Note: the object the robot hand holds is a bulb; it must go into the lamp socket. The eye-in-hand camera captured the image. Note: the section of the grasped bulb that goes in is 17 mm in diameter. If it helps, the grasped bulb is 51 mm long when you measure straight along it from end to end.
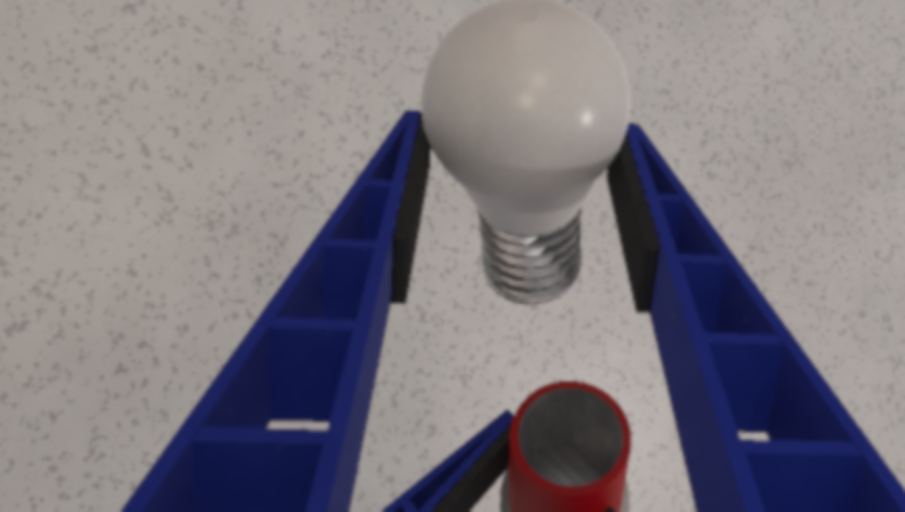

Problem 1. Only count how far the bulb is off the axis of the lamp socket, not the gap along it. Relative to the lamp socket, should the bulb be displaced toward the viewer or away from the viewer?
Toward the viewer
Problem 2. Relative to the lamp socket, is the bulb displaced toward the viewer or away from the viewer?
Away from the viewer
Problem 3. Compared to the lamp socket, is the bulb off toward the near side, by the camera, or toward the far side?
Toward the far side, 11.9 mm.
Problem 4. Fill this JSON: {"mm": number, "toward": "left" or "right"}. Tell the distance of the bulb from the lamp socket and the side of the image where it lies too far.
{"mm": 8.8, "toward": "left"}
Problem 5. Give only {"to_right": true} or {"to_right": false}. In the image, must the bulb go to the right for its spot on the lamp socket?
{"to_right": true}
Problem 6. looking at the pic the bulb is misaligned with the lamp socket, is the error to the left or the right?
to the left
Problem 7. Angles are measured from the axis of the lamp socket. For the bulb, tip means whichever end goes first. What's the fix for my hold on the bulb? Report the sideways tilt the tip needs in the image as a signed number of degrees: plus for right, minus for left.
-3°
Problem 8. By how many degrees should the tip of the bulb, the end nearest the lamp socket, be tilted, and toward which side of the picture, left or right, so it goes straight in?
3° to the left
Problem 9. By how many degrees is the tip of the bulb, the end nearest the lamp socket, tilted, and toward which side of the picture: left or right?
3° to the right
